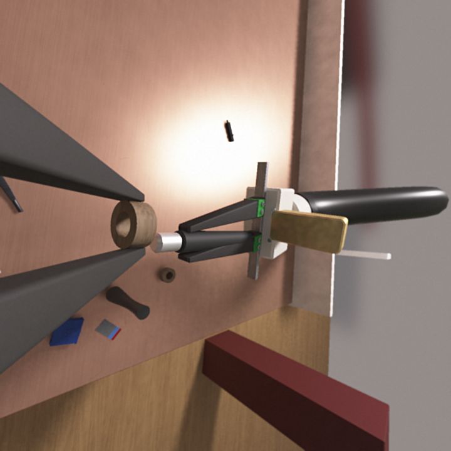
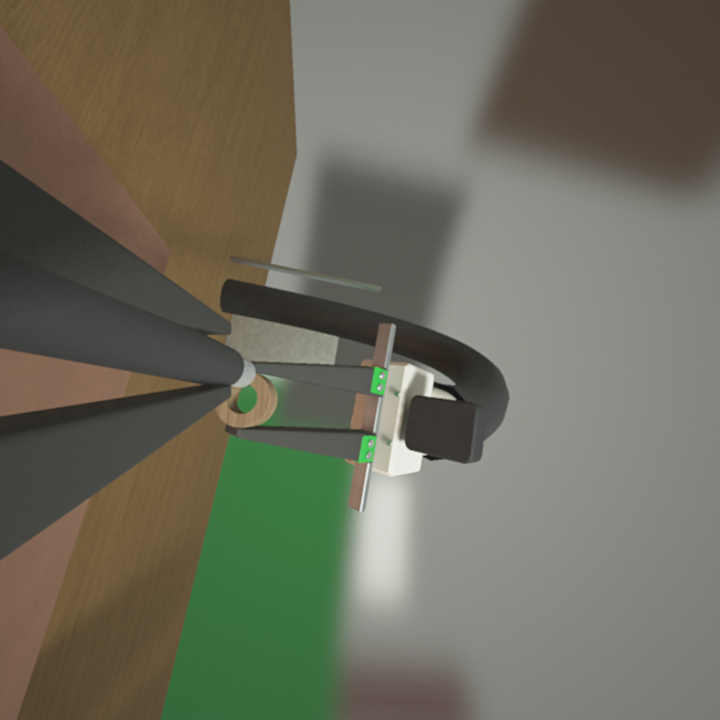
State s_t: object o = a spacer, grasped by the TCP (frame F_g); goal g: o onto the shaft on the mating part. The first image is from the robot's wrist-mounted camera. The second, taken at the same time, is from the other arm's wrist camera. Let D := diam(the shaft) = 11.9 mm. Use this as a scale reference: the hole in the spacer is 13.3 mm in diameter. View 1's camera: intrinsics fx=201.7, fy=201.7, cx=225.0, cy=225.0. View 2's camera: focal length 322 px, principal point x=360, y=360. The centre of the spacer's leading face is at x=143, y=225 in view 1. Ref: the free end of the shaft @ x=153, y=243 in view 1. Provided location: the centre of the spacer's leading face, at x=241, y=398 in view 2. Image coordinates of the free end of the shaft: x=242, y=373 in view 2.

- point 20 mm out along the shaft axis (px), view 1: x=118, y=244
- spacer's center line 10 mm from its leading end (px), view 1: x=125, y=224
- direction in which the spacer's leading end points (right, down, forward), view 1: [0.56, 0.02, 0.83]
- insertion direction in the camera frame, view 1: [0.56, 0.03, 0.83]
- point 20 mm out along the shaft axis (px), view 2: x=257, y=378
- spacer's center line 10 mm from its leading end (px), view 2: x=249, y=399
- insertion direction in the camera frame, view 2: [0.00, -0.16, -0.99]
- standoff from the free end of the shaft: 7 mm
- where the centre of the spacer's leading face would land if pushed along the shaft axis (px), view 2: x=236, y=397
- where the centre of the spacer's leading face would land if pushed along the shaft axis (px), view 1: x=153, y=225
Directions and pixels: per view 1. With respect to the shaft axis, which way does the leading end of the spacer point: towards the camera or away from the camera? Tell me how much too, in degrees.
0 degrees
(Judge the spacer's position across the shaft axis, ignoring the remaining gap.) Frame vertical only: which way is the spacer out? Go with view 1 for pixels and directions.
Toward the top
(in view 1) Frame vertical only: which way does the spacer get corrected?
Toward the bottom
